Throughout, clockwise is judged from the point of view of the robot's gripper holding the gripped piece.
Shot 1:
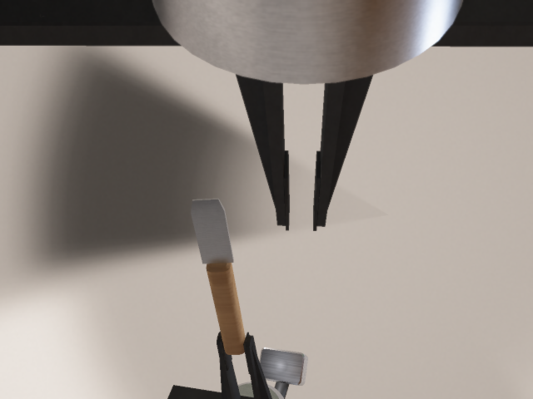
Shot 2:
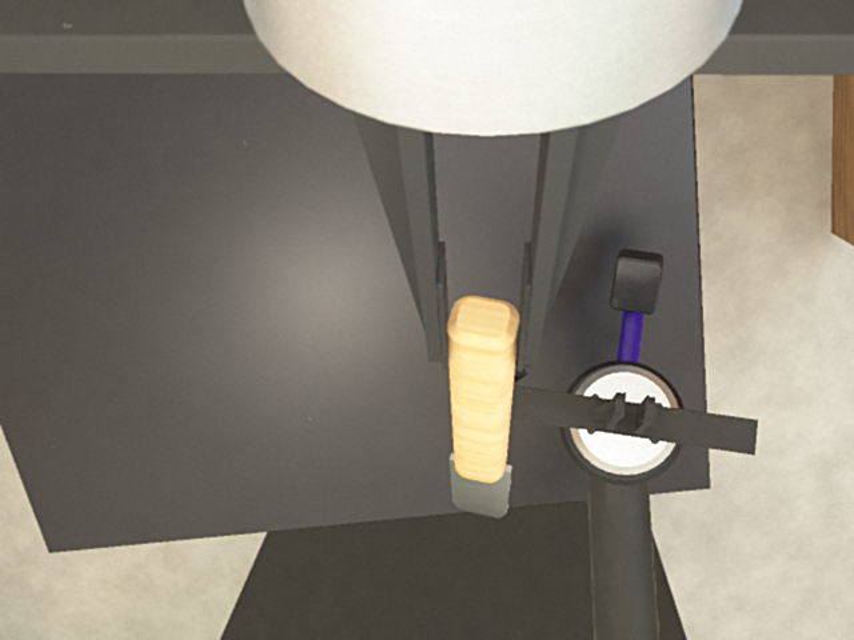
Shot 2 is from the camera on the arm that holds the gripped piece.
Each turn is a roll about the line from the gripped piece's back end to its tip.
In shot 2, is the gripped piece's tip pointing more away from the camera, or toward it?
Away

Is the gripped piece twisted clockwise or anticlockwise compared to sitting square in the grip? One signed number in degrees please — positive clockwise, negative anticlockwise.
11

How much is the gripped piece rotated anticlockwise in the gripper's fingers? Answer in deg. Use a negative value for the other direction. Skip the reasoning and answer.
-11
